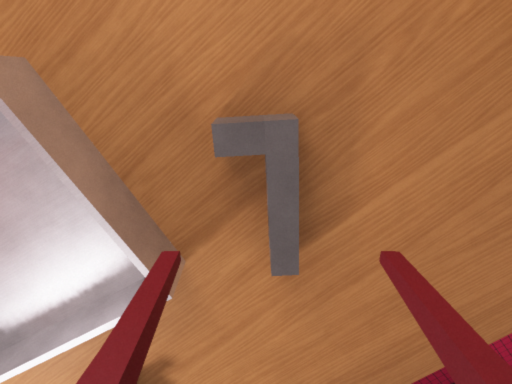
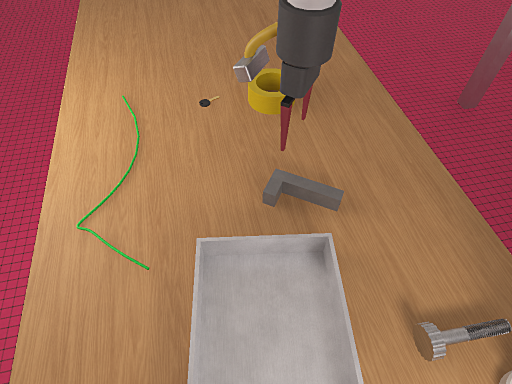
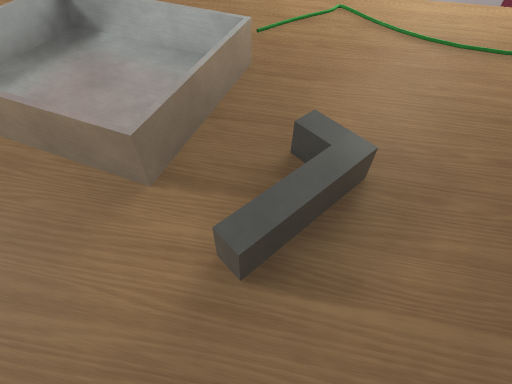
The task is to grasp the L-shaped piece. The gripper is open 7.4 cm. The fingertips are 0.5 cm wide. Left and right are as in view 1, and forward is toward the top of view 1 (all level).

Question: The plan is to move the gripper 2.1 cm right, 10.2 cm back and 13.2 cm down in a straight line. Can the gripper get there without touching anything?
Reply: Yes.
